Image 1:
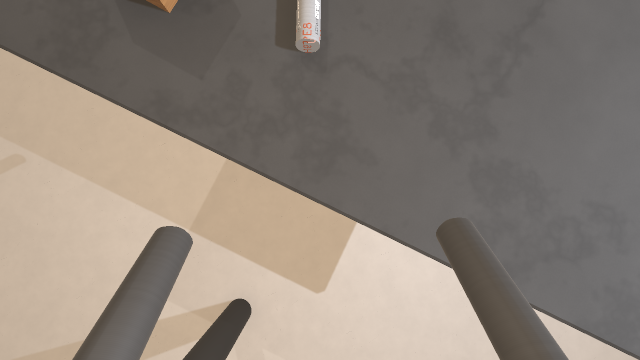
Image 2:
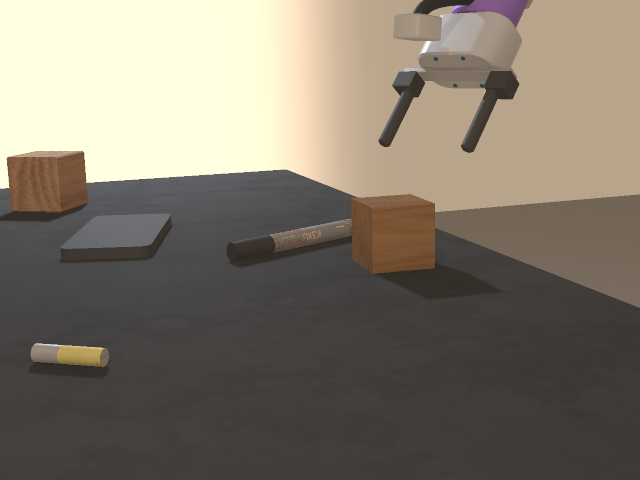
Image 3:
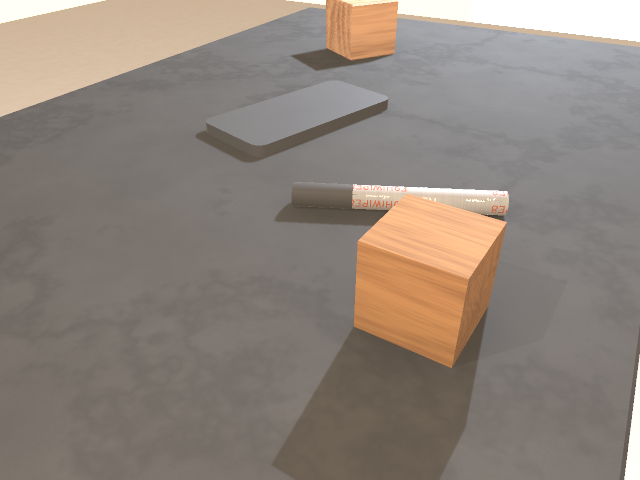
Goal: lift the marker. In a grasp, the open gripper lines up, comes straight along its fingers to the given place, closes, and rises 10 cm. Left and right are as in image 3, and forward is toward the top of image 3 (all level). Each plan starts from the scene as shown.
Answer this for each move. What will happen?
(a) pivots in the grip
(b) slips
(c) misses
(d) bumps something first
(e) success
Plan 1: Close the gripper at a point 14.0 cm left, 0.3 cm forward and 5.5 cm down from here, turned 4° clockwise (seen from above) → b
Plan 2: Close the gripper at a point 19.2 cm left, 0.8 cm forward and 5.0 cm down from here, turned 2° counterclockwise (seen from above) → c
